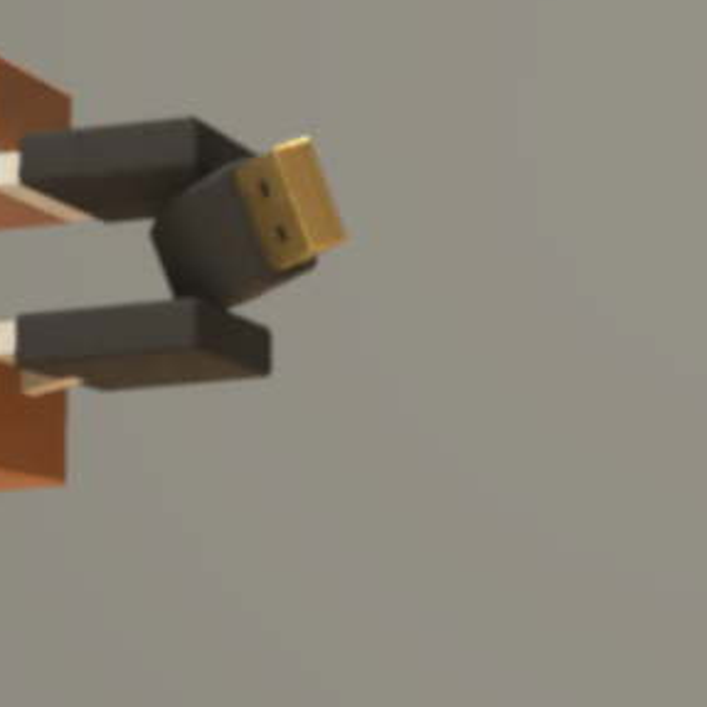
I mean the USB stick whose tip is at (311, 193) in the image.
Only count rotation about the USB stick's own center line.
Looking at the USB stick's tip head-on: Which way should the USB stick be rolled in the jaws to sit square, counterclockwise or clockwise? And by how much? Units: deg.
clockwise, 21.3 degrees
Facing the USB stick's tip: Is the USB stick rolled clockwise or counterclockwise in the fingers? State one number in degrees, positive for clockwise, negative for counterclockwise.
-21.3
